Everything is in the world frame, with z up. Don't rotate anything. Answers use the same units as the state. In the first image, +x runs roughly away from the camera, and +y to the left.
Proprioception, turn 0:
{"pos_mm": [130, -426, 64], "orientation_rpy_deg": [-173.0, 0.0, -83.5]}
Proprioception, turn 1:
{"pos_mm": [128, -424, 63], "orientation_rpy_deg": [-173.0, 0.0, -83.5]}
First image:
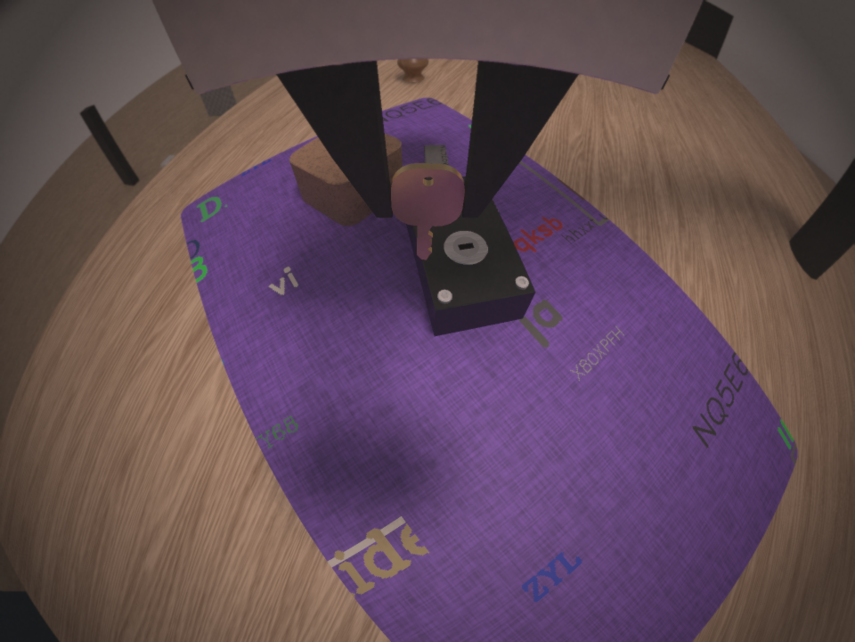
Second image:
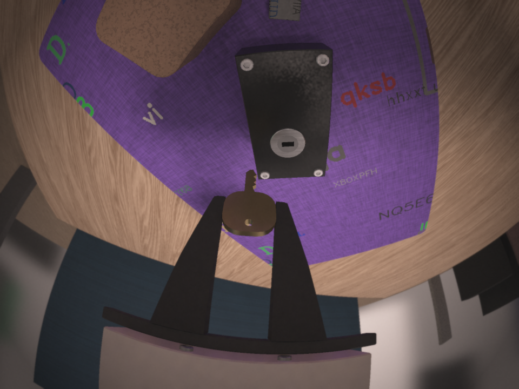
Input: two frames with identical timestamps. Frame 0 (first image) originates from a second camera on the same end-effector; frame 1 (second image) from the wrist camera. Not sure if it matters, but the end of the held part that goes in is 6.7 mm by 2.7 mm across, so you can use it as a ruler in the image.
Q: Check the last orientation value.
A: [-173.0, 0.0, -83.5]
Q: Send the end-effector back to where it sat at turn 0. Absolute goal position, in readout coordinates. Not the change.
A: [130, -426, 64]
